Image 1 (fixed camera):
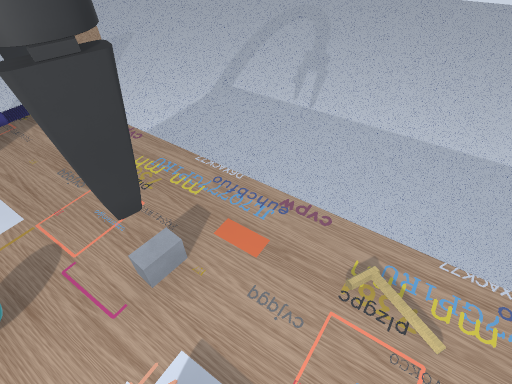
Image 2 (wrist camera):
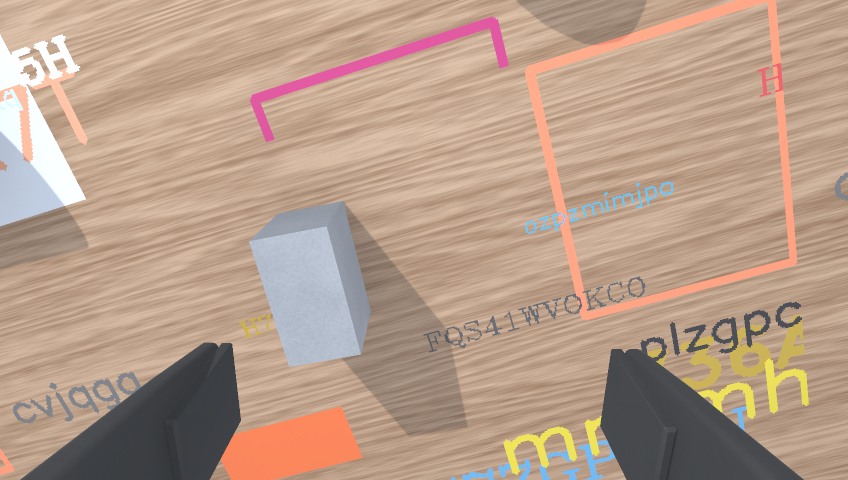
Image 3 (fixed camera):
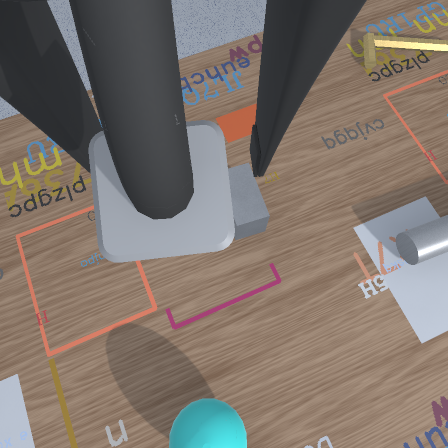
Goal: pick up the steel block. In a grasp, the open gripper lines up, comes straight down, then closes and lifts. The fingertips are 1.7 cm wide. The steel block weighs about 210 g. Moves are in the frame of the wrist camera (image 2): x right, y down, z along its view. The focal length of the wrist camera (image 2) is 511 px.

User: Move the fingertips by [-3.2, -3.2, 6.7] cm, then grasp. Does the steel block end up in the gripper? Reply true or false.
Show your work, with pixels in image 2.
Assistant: Open fingertips: [215, 222] and [430, 225]
Their height above the table: 0.8 cm
Way in: clear.
The fingers overlap it by 2.2 cm from their tips.
Width at the pads: 2.3 cm
Once gripped, the pads press on it head-on.
Weight: about 210 g
Center of mass: [317, 280], 1.7 cm horizontally from the middle of where it's gripped
The pads can hold that.
Answer: true
